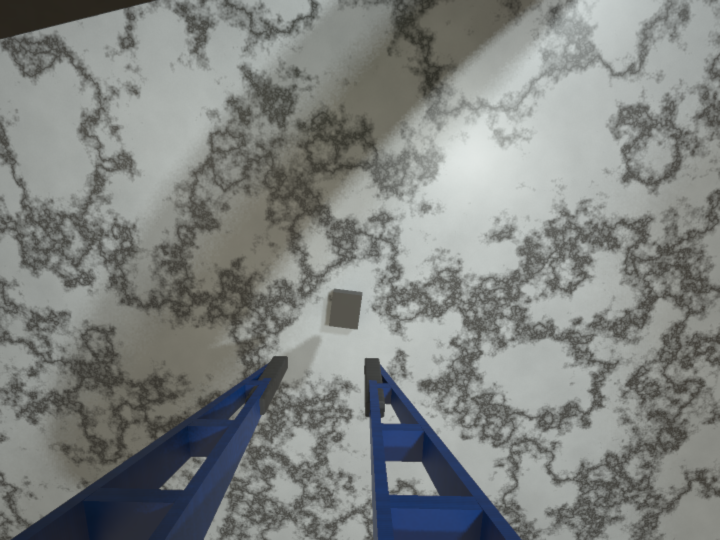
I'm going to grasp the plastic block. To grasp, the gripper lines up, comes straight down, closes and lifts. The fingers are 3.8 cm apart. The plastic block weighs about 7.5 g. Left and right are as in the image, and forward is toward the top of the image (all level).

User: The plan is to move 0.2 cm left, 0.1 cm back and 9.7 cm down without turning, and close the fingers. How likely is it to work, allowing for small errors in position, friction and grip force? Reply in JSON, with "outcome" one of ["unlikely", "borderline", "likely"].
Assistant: {"outcome": "borderline"}

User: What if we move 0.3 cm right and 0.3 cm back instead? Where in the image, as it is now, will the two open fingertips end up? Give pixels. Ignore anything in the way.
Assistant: (294, 368) and (369, 369)

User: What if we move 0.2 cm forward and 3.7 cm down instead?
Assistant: (302, 330) and (363, 331)

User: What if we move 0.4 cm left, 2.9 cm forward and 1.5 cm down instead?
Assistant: (285, 298) and (357, 299)

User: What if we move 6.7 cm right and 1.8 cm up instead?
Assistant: (430, 382) and (517, 384)

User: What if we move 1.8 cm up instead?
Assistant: (278, 381) and (364, 383)

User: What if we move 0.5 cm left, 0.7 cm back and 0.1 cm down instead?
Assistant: (279, 372) and (354, 374)

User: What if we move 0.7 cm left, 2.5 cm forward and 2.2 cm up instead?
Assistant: (255, 330) and (347, 332)

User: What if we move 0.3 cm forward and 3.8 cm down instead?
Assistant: (303, 329) and (363, 330)
